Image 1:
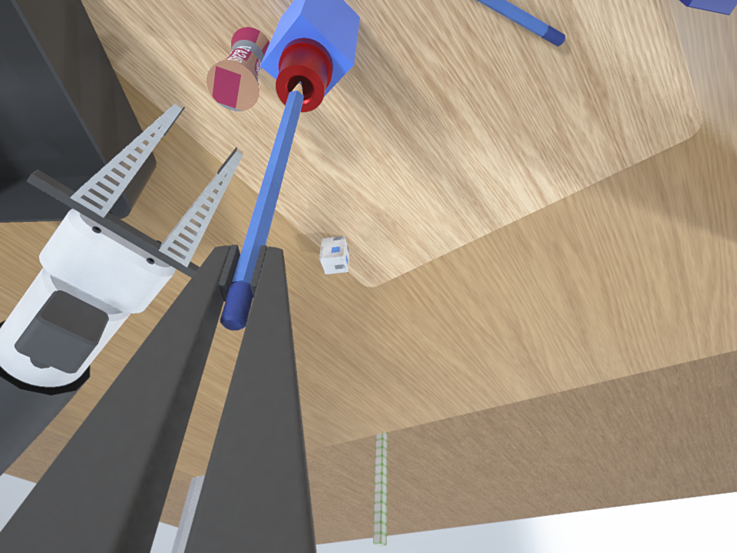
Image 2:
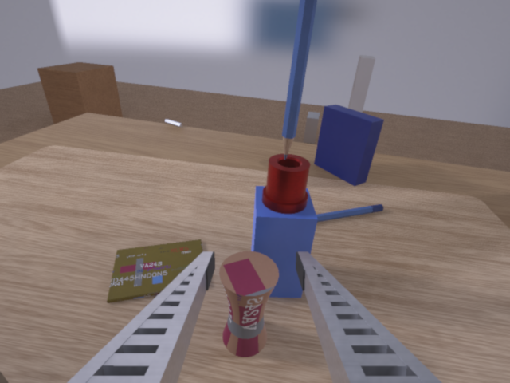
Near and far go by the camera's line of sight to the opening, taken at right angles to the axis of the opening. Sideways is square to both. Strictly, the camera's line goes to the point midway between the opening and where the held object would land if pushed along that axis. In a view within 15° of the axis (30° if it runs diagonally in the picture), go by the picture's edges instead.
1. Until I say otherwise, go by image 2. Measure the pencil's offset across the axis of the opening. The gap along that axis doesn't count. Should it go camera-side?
Yes.
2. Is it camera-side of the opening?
No.
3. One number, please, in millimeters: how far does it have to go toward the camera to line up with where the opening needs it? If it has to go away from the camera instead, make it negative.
+2.8 mm
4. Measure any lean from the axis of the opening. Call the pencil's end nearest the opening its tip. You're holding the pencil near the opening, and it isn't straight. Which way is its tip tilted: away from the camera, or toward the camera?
away
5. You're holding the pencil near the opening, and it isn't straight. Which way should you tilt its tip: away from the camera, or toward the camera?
toward
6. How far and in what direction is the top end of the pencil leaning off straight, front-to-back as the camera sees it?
2° toward the camera
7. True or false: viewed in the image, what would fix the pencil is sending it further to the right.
True
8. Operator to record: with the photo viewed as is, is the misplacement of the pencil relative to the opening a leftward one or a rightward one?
Leftward
